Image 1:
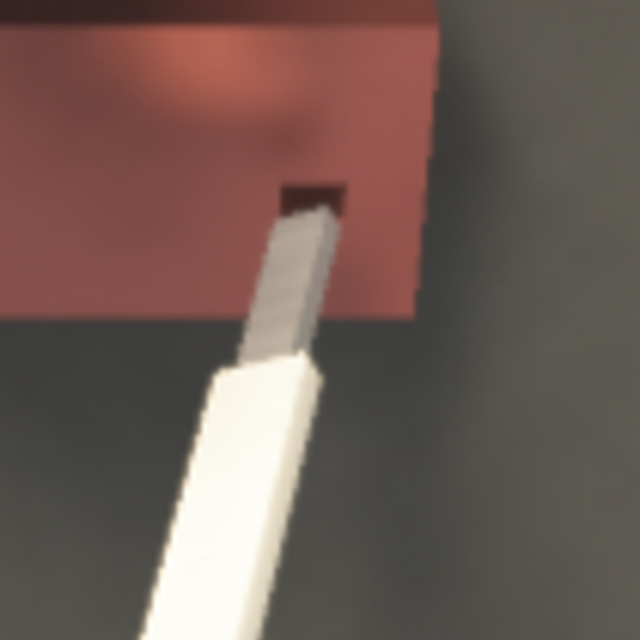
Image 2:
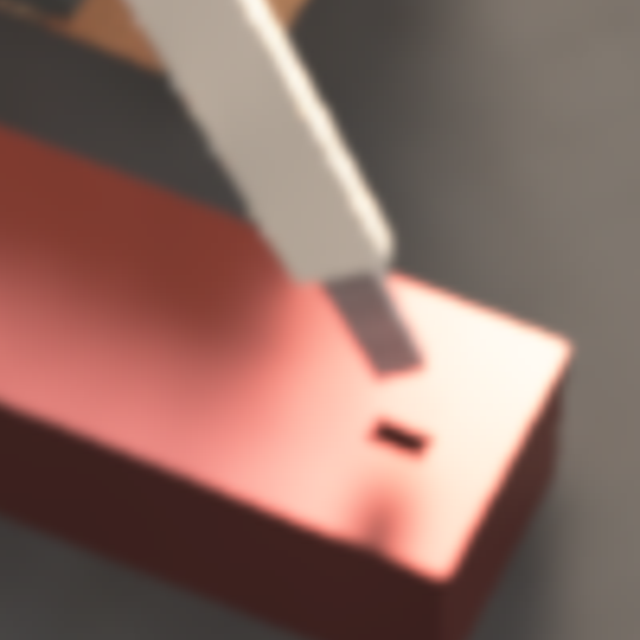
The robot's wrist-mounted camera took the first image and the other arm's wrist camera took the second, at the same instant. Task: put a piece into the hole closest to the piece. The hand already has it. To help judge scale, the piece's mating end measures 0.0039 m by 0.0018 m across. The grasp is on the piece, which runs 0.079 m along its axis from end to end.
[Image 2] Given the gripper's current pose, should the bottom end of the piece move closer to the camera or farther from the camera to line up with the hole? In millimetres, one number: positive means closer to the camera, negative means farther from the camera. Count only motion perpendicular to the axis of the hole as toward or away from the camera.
2
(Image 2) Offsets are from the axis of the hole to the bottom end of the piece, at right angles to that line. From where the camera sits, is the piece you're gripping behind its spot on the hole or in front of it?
Behind
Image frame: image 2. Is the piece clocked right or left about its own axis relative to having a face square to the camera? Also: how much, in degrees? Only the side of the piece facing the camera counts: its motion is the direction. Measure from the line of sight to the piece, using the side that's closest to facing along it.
Hard to tell from this view: somewhere between 27 degrees left and 6 degrees right. A closer look or another angle would help.
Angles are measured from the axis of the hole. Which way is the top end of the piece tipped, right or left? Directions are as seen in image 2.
It's tipped left.
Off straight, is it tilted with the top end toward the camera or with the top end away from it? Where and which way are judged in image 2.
Top toward
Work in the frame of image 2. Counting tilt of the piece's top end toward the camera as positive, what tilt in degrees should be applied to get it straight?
-8°
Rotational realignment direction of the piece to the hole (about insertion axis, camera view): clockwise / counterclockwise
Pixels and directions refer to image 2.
clockwise
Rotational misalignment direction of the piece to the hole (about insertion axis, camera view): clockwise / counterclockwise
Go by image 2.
counterclockwise
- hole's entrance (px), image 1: (312, 200)
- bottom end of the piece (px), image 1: (307, 223)
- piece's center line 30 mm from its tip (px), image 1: (216, 578)
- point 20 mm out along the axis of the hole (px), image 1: (330, 365)
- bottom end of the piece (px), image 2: (401, 366)
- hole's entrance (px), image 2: (400, 438)
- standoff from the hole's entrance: 6 mm
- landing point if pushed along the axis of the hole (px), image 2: (401, 417)
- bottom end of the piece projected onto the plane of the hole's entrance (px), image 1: (303, 179)
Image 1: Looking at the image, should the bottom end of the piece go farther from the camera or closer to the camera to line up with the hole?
farther
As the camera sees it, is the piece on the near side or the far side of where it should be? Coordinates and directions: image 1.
the near side
